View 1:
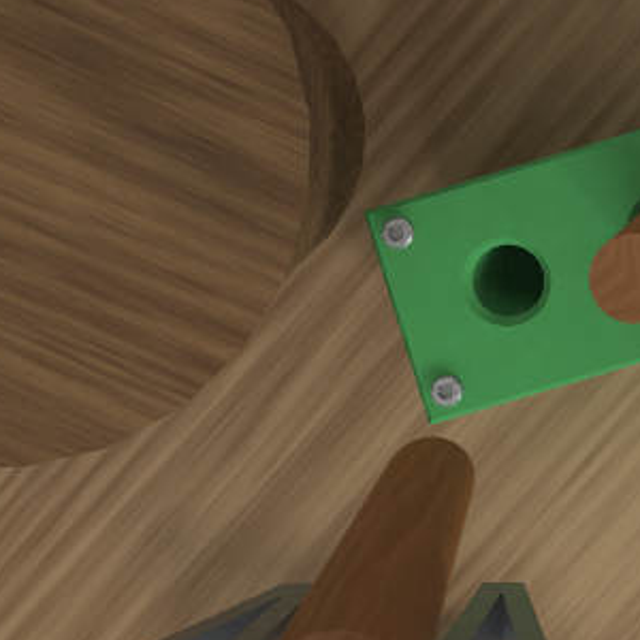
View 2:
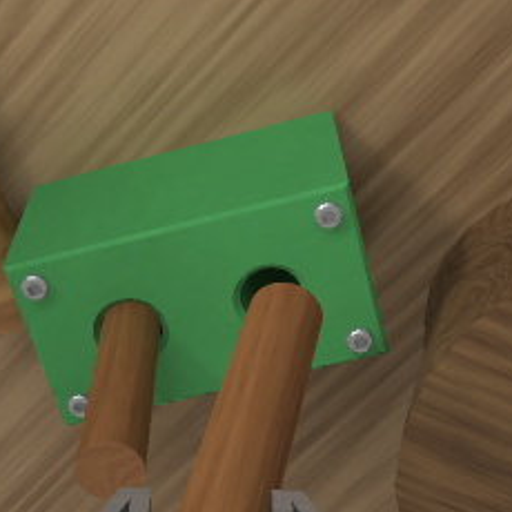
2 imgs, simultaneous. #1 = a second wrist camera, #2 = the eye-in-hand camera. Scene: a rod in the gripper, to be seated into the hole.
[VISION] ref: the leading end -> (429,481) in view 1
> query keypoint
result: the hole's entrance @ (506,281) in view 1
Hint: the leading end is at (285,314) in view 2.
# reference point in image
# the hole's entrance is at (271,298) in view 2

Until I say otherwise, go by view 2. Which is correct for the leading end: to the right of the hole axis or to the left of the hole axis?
right

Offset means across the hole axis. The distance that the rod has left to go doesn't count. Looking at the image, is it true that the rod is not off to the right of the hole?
No

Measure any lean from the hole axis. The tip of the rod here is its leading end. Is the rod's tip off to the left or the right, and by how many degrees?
The right, 12°

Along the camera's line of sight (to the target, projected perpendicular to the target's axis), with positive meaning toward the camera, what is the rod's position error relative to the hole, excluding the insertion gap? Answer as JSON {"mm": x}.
{"mm": 20.6}

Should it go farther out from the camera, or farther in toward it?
Farther out from the camera, 20.6 mm.

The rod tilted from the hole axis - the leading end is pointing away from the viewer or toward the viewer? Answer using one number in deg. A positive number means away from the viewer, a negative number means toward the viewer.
-5

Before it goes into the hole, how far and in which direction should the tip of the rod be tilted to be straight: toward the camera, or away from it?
5° away from the camera
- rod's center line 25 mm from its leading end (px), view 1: (408,530)
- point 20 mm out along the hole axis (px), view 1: (477,302)
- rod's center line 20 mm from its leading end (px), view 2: (264,385)
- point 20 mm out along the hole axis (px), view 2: (274,346)
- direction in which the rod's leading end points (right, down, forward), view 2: [0.20, -0.53, 0.82]
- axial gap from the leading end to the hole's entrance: 45.5 mm
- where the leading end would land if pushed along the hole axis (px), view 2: (276,207)
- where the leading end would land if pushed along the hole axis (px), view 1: (506,395)

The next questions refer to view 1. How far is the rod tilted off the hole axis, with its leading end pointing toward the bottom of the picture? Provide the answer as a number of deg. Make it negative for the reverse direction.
6

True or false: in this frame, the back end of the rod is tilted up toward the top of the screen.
True

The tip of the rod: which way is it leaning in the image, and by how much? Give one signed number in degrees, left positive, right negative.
11°

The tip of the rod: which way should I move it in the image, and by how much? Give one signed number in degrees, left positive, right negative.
-11°
